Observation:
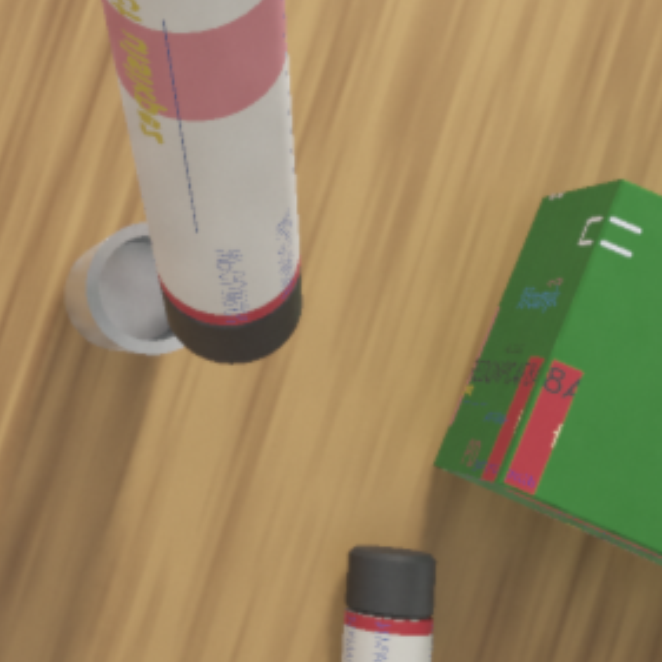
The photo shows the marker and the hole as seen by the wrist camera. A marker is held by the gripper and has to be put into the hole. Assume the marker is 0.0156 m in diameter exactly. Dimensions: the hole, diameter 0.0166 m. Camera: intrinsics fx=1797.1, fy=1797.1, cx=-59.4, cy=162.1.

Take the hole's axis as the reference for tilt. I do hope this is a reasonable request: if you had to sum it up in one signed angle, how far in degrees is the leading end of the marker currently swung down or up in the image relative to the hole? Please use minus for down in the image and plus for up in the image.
-25°
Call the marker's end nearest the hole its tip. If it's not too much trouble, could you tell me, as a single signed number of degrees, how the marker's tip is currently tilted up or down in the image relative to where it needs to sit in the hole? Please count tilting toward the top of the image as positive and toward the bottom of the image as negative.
-25°
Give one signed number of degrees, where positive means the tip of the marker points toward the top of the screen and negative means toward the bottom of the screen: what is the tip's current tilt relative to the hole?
-25
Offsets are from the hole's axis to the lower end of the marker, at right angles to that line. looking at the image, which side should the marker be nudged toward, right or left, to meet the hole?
left
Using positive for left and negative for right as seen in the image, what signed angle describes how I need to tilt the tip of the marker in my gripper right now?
11°
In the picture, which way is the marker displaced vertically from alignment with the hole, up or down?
Down
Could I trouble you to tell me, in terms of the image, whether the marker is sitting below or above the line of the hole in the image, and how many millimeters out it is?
Below, 3.9 mm
